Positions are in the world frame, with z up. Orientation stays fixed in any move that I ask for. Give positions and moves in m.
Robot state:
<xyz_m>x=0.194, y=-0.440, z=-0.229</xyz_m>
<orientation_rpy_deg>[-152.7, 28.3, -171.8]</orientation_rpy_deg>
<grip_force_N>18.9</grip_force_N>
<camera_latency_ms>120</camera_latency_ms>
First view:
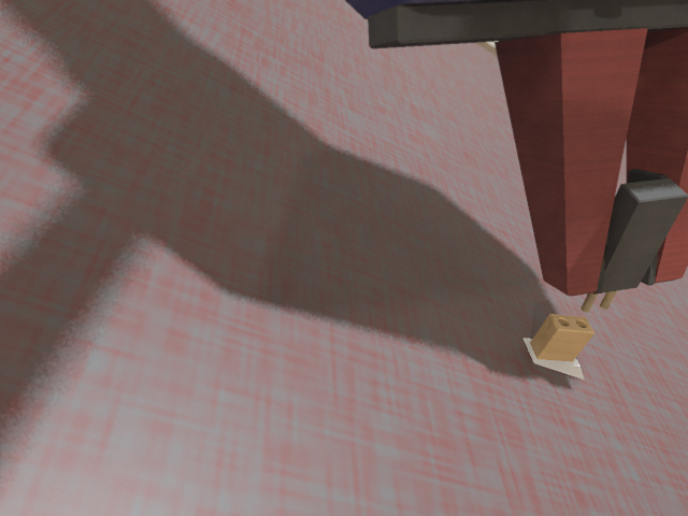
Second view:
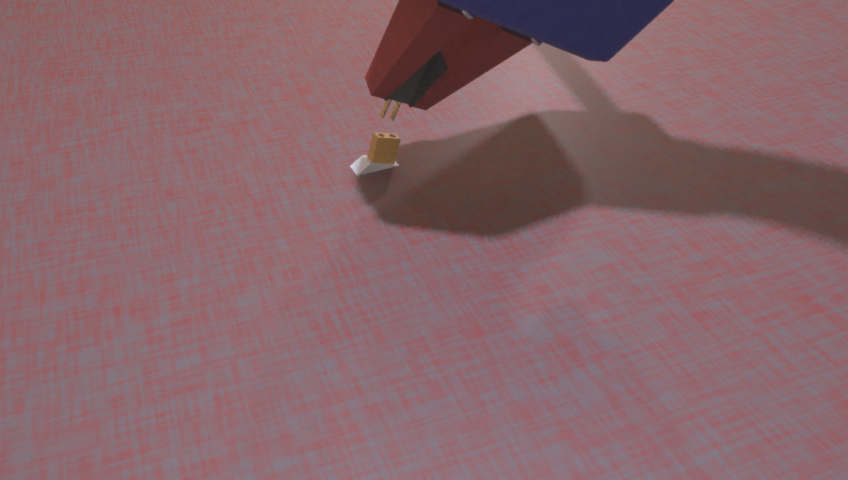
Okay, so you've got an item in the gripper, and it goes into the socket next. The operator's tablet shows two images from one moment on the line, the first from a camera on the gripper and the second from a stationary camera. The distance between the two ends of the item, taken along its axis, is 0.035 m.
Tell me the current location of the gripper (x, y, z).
x=0.194, y=-0.440, z=-0.229
